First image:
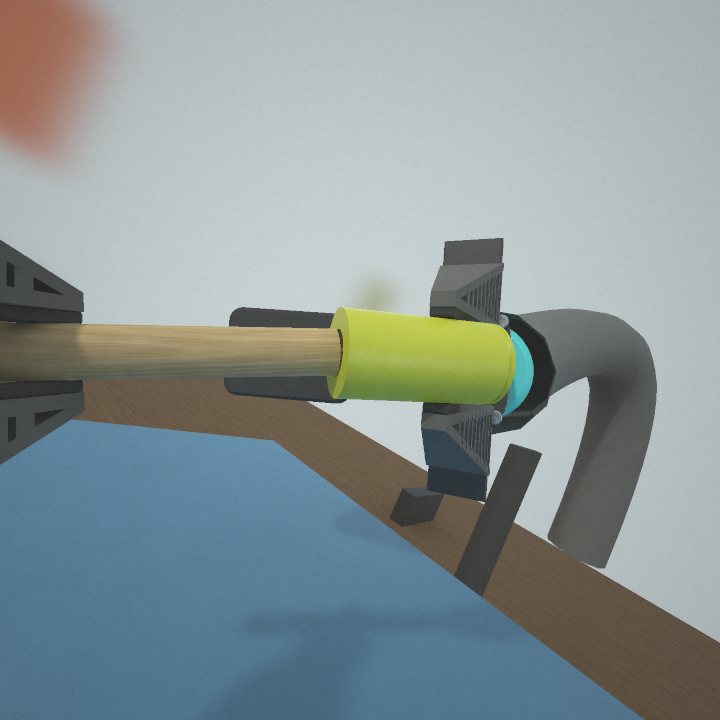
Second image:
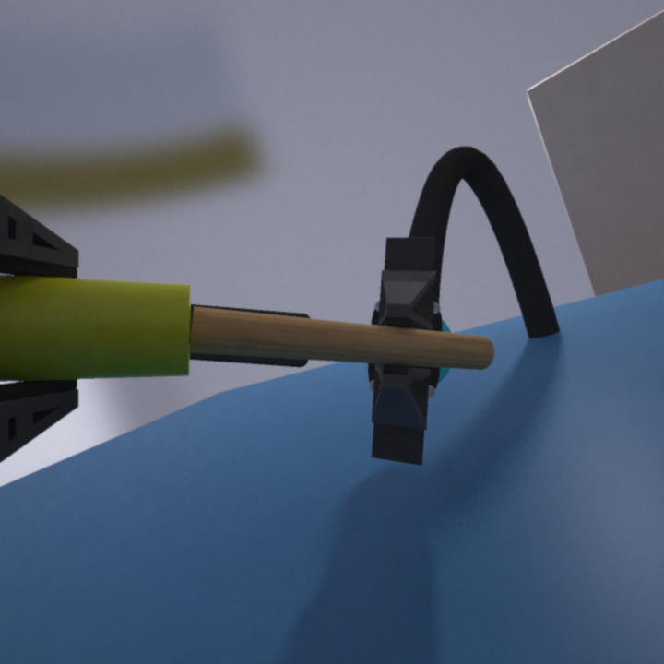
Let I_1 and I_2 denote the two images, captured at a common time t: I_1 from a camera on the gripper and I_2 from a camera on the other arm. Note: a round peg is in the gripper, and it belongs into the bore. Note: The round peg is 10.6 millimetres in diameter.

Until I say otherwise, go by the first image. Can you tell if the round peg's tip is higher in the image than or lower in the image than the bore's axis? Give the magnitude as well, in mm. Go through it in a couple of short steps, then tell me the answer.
Tip at (334, 352), bore at (336, 352)
Gap along the axis ≈ 0.5 mm
Pushed straight in, it lands at (336, 352)
Its miss has a component of 0.5 px up in the image
Scale that way ≈ 4.45 px/mm
Offset = 0.5 / 4.45 = 0.1 mm
Answer: 0.1 mm higher

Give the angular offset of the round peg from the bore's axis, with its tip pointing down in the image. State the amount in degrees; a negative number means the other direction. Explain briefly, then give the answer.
Tip at (334, 352)
50 mm back along its center line: (74, 351)
If it were straight, that would be at (75, 332)
The difference has a component of 19.4 px down in the image
At about 5.35 px/mm, that's 19.4 / 5.35 = 3.6 mm
Its tail end leans asin(3.6 / 50) = 4° that way, so its tip points up in the image
Answer: -4

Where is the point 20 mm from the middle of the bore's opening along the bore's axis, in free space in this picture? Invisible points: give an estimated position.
(244, 345)

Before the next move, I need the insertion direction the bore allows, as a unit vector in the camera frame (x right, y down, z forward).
[0.96, 0.07, 0.28]

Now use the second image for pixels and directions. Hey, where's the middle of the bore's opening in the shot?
(189, 330)

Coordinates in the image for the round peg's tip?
(191, 329)

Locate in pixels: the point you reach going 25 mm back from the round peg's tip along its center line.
(297, 338)

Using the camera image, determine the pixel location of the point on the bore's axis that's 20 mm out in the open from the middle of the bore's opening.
(276, 331)

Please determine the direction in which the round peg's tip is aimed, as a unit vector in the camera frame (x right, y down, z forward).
[-0.93, -0.09, -0.35]

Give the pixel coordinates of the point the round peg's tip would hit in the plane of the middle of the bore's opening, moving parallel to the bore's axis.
(189, 329)
